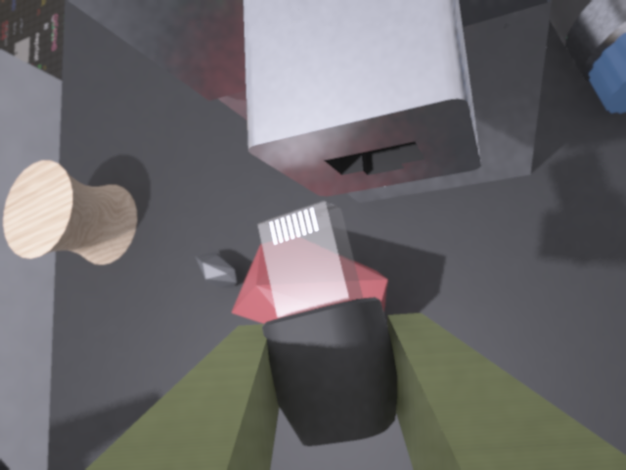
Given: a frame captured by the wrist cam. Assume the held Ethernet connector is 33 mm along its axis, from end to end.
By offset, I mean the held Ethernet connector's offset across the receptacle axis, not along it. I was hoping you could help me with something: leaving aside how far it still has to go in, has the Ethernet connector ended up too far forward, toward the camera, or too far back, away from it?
back
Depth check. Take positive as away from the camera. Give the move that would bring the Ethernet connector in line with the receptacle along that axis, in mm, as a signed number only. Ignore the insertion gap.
-10
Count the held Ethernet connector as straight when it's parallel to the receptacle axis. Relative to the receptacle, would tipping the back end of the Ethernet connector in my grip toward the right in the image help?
No
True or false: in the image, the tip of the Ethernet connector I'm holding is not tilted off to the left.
False
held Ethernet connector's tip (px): (299, 215)
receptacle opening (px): (374, 159)
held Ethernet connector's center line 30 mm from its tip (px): (345, 412)
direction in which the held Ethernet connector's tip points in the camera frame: [-0.22, -0.95, 0.20]
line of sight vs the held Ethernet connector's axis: 75.7°
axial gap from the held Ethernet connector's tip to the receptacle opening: 4 mm
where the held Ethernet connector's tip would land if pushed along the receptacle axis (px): (298, 188)
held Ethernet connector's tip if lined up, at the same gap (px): (377, 190)
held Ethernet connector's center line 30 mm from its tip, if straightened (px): (310, 417)
